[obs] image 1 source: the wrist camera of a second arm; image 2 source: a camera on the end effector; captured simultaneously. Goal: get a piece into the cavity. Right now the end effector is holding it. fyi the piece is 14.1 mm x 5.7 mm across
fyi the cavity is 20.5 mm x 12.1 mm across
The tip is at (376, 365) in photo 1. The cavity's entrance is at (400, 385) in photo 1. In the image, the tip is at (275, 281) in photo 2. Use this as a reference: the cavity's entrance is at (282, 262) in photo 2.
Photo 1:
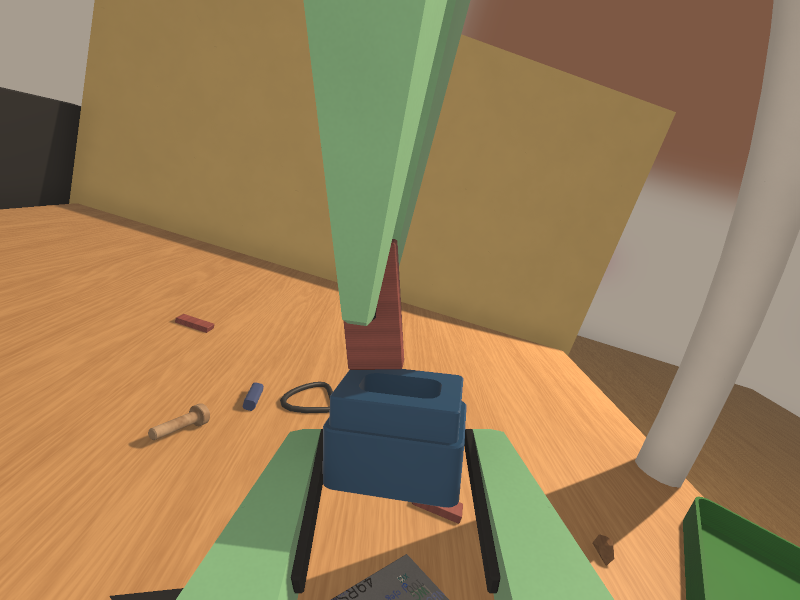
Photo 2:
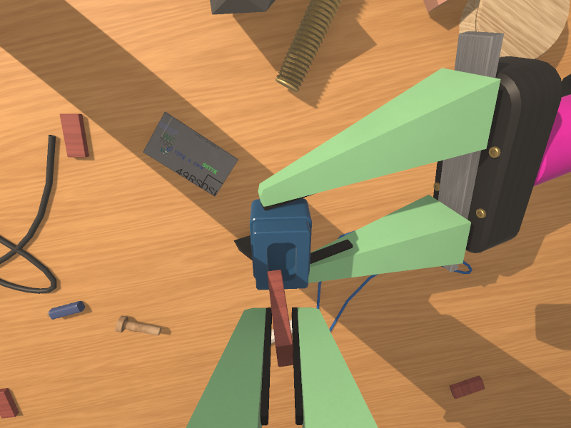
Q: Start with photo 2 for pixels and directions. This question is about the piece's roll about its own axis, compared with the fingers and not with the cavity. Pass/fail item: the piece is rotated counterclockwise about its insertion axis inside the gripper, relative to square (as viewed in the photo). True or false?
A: True

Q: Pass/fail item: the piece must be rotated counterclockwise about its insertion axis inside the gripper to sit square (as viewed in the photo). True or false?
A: False

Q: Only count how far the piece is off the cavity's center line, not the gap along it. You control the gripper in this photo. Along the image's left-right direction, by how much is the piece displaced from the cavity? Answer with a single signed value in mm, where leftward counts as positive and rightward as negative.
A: +3 mm

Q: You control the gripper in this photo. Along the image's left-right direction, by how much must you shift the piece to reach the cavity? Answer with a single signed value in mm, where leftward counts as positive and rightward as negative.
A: -3 mm

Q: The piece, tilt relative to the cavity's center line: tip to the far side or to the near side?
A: near side

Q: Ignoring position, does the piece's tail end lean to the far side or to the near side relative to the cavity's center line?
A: far side

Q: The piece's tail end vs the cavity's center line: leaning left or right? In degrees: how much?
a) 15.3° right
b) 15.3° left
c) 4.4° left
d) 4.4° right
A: d

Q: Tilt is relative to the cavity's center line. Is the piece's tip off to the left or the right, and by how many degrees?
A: The left, 4.4°

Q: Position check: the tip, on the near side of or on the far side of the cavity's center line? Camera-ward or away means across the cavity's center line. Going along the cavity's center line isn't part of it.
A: far side

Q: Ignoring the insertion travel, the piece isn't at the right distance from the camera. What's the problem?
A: It's too far from the camera.

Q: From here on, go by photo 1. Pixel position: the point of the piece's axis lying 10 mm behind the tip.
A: (373, 329)

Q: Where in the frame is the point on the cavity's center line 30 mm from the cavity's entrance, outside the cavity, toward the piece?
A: (407, 268)

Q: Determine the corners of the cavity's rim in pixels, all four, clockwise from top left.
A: (367, 371), (442, 380), (439, 400), (355, 390)

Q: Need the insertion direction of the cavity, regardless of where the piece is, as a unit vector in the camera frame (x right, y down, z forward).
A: [-0.05, 0.97, 0.23]

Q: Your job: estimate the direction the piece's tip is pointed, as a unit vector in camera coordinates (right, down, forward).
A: [0.06, 0.96, 0.29]

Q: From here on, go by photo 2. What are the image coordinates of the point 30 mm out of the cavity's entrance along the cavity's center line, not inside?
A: (285, 322)

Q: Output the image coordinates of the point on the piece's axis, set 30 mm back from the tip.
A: (284, 348)

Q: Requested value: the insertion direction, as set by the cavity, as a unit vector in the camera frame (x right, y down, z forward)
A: [-0.05, -0.53, 0.85]

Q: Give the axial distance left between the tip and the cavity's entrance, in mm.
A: 3 mm

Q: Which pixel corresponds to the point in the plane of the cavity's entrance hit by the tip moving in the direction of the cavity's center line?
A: (275, 275)

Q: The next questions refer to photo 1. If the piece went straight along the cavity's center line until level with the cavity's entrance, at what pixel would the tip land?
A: (376, 377)

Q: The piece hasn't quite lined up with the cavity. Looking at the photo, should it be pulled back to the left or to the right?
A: It should be pulled back to the right.
